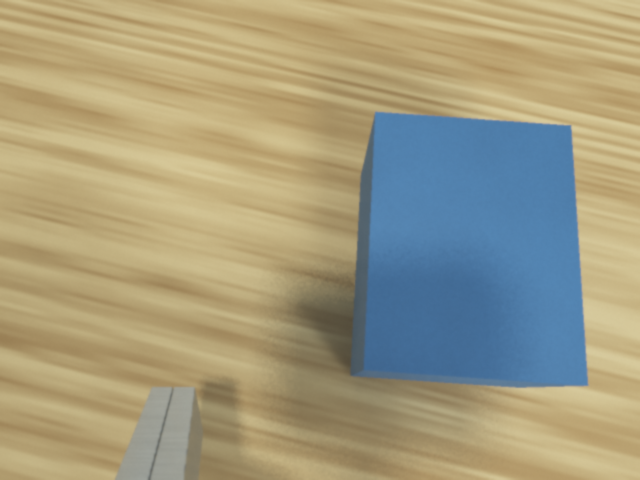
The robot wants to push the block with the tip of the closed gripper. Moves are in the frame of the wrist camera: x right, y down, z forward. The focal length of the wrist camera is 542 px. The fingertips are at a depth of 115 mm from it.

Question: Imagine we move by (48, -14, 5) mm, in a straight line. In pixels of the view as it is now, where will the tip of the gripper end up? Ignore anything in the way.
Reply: (402, 341)

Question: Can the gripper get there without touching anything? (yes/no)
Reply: no

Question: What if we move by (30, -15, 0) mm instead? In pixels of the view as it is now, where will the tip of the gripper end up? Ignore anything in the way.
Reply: (317, 338)
